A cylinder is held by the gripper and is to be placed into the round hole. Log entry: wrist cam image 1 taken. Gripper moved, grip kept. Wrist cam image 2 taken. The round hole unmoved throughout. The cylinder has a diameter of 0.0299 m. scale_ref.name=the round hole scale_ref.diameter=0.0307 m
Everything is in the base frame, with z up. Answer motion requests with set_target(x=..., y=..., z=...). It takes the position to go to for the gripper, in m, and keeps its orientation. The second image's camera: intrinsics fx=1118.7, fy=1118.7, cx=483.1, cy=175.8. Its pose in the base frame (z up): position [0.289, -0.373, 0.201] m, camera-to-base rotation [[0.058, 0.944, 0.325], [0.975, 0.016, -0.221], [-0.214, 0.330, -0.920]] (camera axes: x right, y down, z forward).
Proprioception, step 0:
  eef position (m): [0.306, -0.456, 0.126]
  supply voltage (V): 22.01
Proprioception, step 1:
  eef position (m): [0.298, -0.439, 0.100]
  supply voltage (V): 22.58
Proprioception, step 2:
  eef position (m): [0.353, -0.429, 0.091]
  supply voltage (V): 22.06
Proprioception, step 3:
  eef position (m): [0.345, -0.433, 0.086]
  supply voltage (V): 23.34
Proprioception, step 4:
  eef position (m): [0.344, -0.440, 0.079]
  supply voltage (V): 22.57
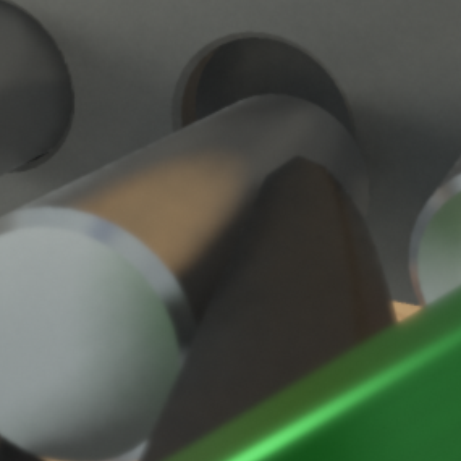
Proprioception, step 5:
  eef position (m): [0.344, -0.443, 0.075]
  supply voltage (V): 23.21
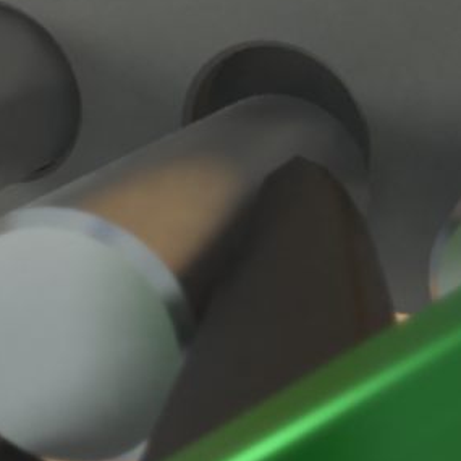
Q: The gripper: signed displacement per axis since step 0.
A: [0.038, 0.013, -0.051]
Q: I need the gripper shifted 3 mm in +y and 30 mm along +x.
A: set_target(x=0.374, y=-0.440, z=0.075)
